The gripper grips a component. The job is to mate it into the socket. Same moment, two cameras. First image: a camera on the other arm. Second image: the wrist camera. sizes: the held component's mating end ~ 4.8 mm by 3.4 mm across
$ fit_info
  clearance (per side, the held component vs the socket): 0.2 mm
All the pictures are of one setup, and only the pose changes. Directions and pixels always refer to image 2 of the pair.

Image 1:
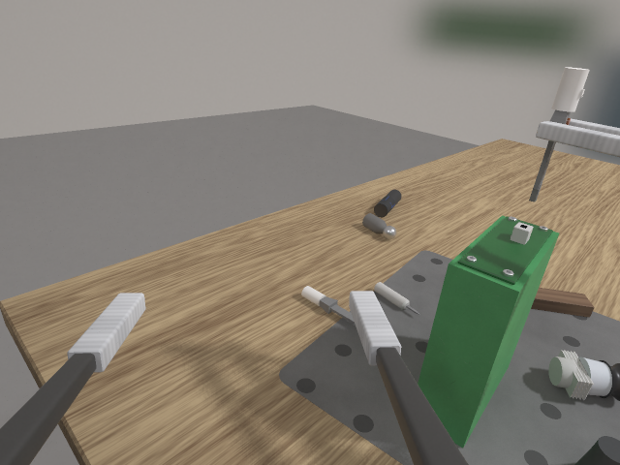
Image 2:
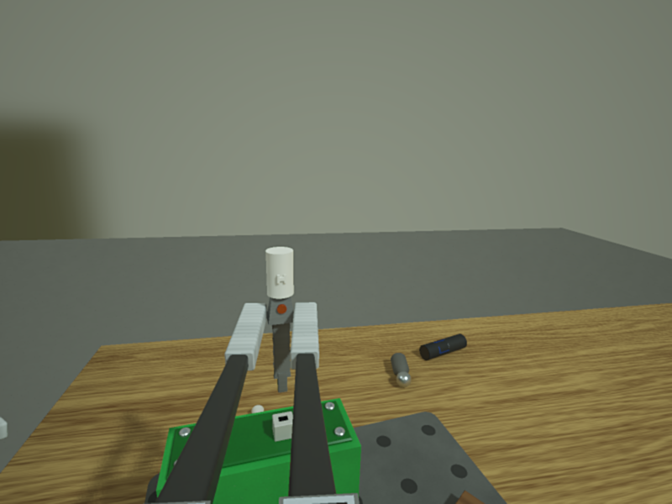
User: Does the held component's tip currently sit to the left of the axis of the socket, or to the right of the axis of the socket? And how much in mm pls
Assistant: 0.0 mm

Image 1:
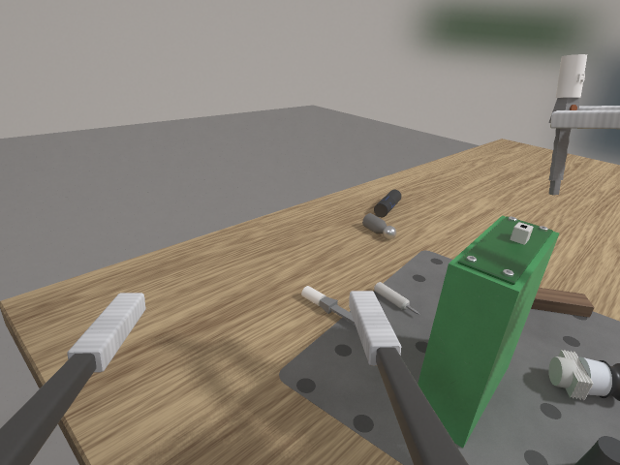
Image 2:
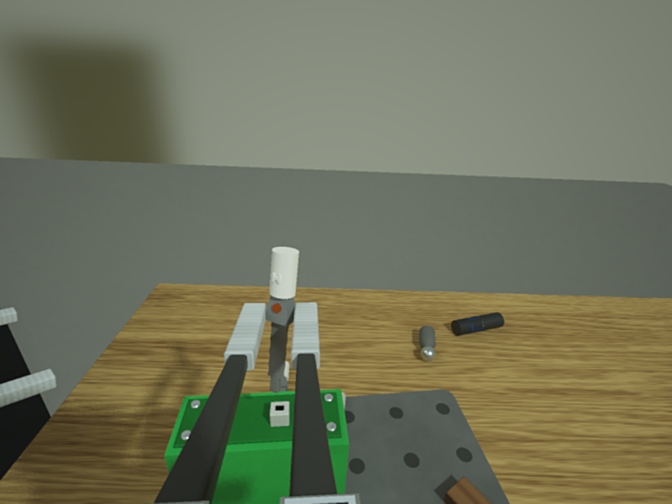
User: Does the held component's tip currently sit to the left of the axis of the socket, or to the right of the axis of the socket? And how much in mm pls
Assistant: Left, 2.1 mm

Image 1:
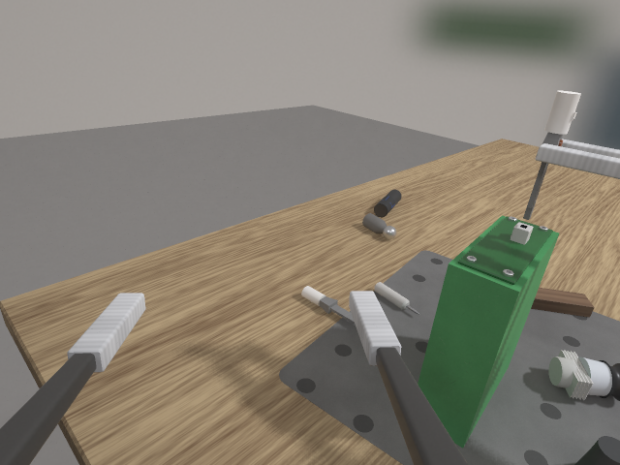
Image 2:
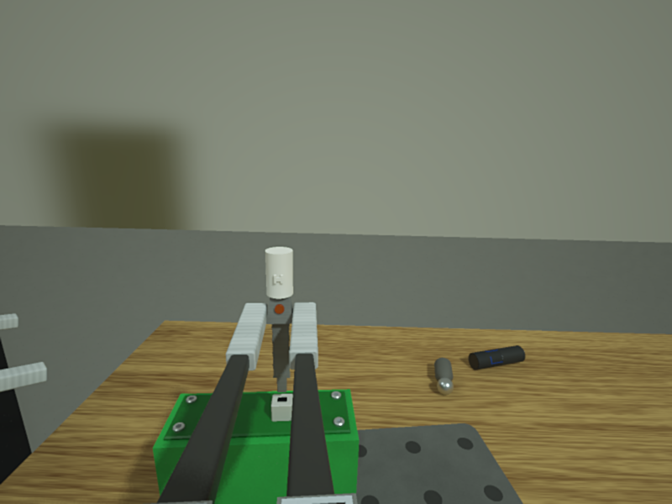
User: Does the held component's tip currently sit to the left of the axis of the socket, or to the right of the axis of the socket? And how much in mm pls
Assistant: 0.0 mm
